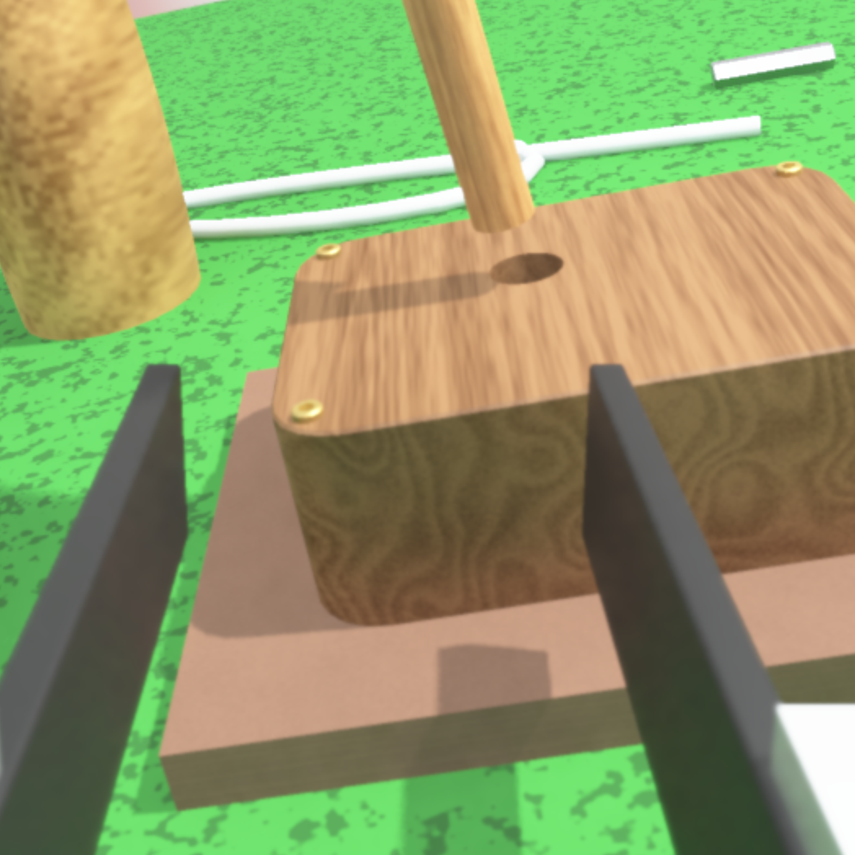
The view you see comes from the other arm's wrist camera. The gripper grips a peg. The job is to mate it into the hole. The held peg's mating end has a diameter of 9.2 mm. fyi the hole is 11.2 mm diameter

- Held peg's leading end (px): [503, 217]
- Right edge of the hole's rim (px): [563, 261]
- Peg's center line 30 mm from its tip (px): [444, 22]
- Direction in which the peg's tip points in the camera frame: [0.30, 0.86, 0.41]
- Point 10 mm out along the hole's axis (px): [515, 206]
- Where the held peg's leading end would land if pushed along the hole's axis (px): [514, 280]
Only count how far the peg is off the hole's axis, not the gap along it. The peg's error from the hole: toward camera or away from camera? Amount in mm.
Toward camera, 3.6 mm.
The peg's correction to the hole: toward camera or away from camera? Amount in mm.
Away from camera, 3.6 mm.
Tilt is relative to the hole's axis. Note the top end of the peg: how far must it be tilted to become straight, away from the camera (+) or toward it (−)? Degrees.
3°
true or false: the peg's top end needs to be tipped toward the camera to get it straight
false
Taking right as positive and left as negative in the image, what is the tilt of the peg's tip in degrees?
6°
